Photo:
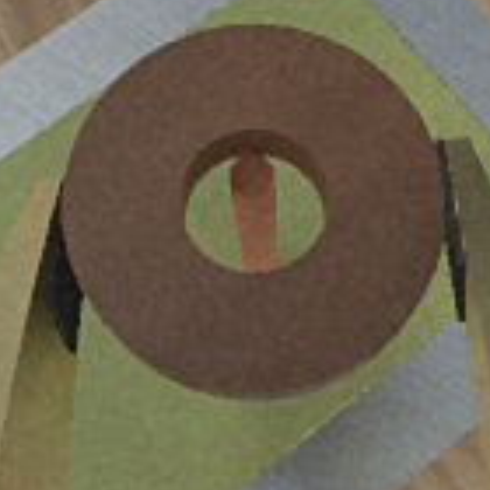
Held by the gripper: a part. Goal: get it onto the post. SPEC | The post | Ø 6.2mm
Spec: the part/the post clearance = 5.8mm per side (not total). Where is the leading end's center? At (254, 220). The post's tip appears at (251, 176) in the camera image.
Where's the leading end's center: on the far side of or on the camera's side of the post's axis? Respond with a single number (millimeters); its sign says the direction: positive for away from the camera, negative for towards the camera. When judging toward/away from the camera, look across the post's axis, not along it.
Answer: -7

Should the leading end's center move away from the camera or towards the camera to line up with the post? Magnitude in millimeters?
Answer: Away, 7 mm

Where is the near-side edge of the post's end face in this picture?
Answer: (254, 198)

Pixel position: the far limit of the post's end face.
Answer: (249, 154)

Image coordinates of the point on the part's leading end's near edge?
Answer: (273, 400)

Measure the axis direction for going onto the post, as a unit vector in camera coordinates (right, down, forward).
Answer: [-0.07, 0.45, 0.89]

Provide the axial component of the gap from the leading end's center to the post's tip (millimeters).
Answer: 3 mm

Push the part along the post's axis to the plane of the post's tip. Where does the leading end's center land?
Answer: (255, 227)

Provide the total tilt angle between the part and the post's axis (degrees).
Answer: 1°

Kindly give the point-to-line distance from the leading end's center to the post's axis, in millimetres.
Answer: 7 mm
